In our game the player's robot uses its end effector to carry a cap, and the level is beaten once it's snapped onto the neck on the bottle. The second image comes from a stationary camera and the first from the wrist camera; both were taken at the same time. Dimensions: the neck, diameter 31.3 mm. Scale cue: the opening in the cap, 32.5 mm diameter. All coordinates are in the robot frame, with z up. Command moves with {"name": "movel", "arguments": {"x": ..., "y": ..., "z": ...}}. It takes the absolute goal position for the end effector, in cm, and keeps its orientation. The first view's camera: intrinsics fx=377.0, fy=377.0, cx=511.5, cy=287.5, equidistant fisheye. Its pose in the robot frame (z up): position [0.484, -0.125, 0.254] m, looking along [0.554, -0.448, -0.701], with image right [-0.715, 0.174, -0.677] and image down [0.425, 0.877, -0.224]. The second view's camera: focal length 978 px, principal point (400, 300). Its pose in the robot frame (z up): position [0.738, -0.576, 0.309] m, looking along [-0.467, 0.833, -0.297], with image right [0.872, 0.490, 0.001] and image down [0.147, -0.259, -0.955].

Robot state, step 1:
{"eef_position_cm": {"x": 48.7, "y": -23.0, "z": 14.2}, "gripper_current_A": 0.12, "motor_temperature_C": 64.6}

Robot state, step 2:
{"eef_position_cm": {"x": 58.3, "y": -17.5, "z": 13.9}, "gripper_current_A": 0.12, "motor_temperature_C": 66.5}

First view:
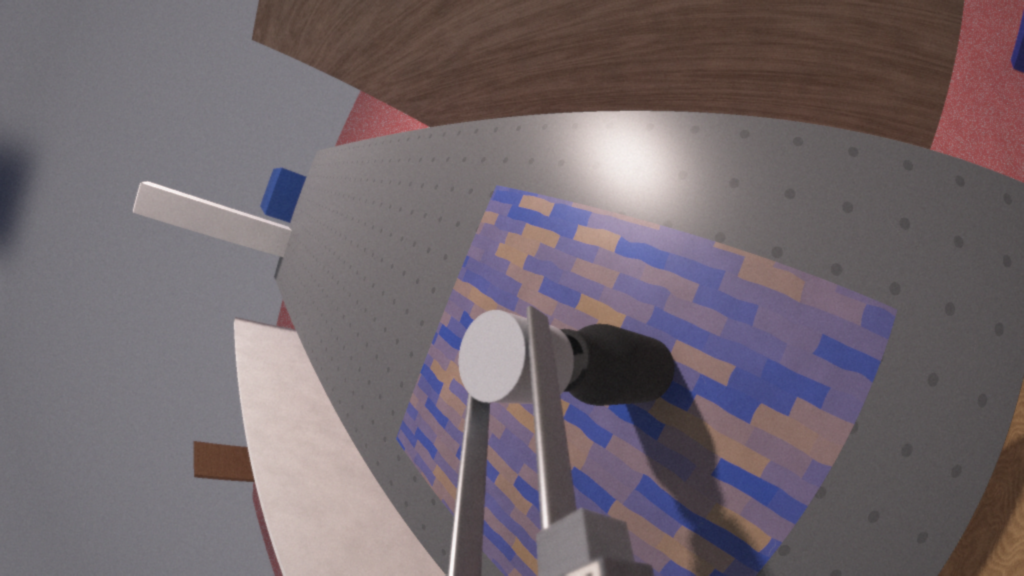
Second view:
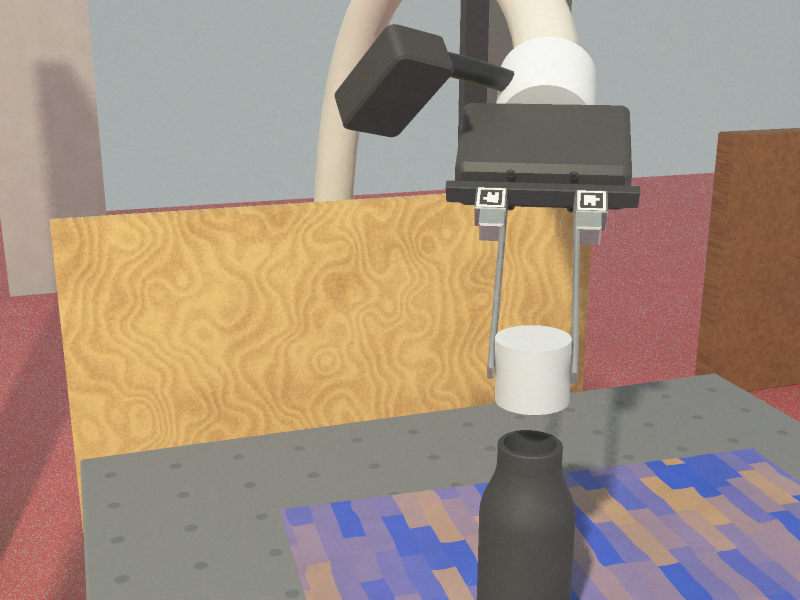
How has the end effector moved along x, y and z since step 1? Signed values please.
{"x": 9.6, "y": 5.5, "z": -0.3}

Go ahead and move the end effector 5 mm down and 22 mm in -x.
{"name": "movel", "arguments": {"x": 56.1, "y": -17.5, "z": 13.4}}
